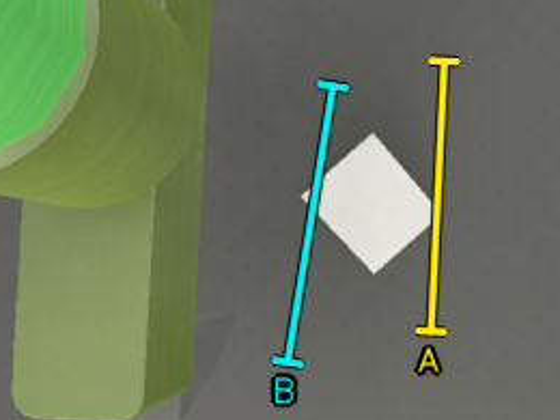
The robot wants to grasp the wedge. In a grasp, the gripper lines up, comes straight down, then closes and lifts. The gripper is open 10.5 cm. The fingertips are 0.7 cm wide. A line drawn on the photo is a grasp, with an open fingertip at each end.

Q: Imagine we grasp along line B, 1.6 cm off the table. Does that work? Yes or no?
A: No
